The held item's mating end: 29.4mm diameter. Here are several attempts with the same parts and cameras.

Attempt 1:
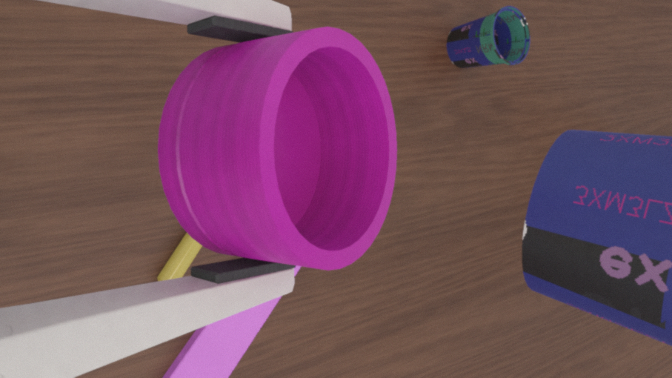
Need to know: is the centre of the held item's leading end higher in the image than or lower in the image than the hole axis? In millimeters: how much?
10.0 mm lower
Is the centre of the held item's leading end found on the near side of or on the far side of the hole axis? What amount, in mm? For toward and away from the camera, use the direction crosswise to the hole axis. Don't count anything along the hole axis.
27.4 mm to the far side

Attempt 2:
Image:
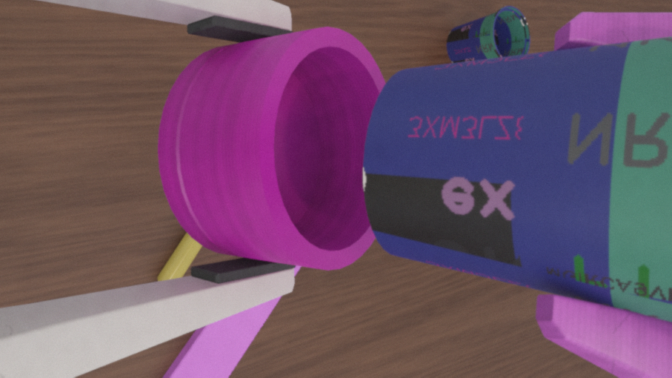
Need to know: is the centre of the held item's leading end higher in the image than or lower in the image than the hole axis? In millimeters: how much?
2.4 mm lower
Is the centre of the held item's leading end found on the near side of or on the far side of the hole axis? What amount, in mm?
0.4 mm to the far side

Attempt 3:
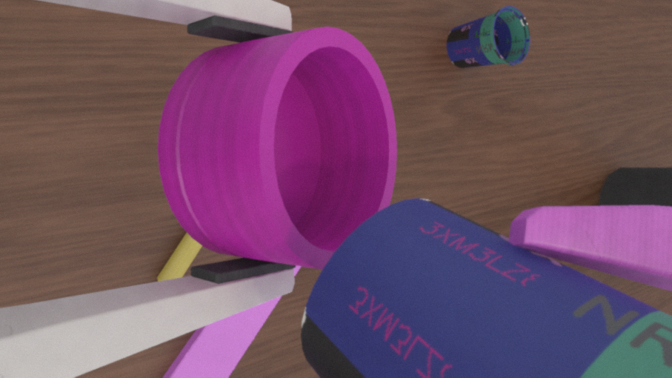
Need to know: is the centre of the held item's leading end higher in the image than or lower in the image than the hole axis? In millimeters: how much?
21.6 mm lower
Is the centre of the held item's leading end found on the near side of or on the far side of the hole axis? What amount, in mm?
6.4 mm to the near side

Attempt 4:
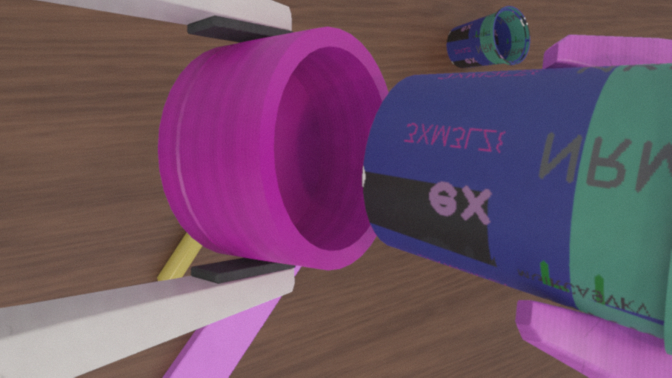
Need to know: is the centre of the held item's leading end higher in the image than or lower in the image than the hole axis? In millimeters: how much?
2.4 mm lower
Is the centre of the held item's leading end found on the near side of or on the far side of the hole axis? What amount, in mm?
6.8 mm to the far side

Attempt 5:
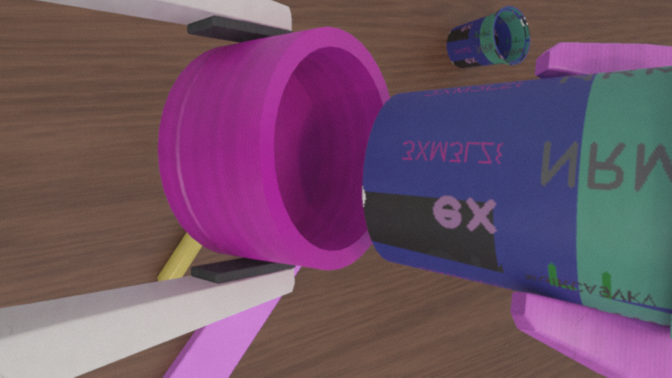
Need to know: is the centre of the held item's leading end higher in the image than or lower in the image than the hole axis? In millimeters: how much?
4.9 mm lower
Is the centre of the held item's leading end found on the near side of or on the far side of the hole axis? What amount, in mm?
8.0 mm to the far side

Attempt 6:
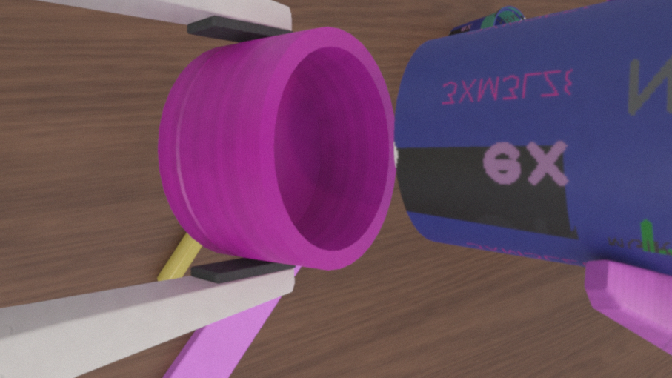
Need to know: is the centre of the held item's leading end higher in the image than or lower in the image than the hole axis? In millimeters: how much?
0.9 mm higher
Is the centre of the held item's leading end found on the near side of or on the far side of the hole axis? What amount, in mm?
2.1 mm to the near side

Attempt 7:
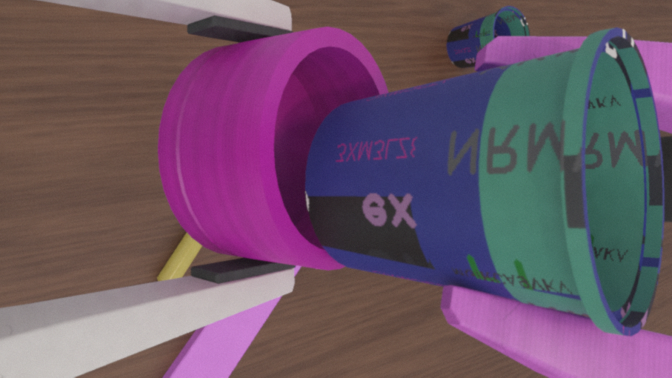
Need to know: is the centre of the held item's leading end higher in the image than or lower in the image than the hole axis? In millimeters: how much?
6.2 mm lower
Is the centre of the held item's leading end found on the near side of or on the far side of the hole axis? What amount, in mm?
4.6 mm to the far side

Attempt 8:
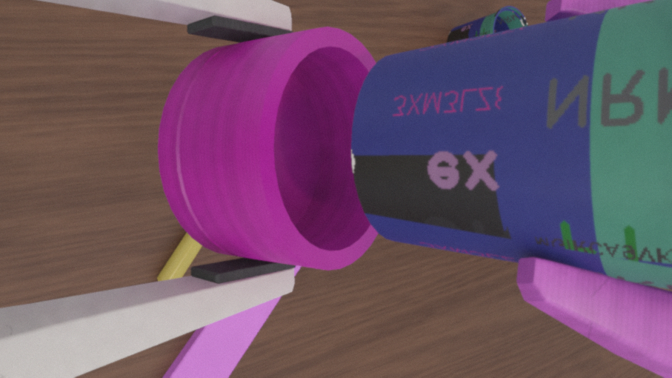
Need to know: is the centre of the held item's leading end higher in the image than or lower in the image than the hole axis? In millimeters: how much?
0.0 mm
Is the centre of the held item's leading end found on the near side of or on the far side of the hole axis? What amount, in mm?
0.0 mm
